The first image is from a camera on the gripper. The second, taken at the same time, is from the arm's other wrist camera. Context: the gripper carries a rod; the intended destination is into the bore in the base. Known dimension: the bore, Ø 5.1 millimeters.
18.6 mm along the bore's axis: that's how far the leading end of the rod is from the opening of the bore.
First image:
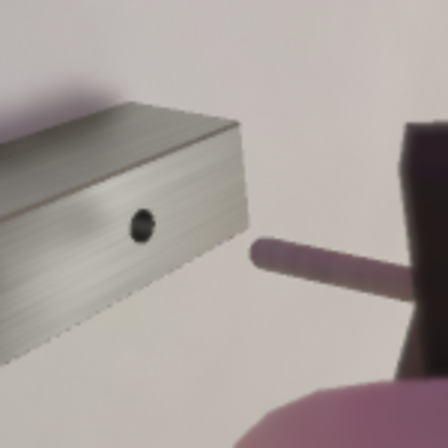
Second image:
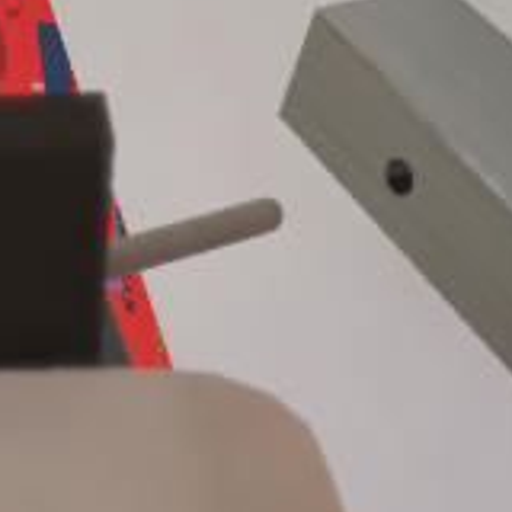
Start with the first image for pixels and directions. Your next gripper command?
It's lined up and straight, so slide it straight in.
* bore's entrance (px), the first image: (142, 226)
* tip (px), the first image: (252, 250)
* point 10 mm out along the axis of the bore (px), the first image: (200, 239)
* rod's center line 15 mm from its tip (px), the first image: (347, 271)
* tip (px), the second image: (279, 211)
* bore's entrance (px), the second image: (399, 177)
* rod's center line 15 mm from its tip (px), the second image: (177, 241)
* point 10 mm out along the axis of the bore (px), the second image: (336, 195)
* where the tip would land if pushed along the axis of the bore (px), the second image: (398, 177)
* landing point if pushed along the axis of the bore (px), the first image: (142, 226)

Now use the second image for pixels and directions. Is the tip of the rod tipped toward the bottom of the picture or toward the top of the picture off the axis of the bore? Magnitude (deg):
0.3 degrees up

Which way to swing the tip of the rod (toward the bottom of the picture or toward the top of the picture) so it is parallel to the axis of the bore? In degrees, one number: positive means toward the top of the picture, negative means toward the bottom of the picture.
-0.3
